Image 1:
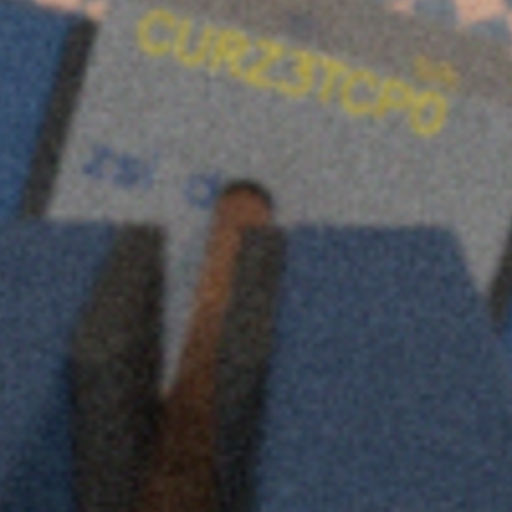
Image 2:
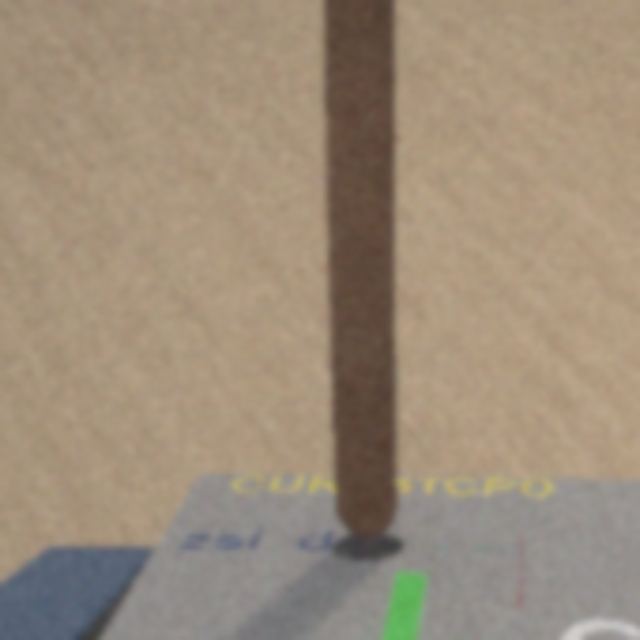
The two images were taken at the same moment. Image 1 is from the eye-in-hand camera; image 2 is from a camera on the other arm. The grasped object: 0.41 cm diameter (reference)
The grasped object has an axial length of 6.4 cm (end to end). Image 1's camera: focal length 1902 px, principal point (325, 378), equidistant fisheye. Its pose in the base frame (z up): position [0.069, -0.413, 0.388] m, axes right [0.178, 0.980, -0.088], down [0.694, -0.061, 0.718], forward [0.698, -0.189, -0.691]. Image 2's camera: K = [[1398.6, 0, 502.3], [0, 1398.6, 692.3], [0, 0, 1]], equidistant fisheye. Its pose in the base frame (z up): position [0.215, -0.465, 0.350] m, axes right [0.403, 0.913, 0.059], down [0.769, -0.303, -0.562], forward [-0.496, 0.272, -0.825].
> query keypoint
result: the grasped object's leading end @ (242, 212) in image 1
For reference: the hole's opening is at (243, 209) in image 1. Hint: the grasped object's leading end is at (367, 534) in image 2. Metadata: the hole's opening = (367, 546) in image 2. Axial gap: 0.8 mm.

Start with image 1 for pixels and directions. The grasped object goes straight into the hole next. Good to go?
Yes. It's lined up and straight, so guide it straight in.
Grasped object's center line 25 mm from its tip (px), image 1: (221, 315)
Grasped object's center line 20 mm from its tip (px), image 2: (360, 230)
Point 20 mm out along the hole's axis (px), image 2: (361, 243)
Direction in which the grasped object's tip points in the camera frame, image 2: [-0.02, 0.87, 0.49]
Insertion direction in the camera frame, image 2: [-0.02, 0.87, 0.49]
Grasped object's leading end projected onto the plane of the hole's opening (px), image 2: (367, 546)
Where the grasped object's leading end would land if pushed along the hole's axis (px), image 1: (243, 209)
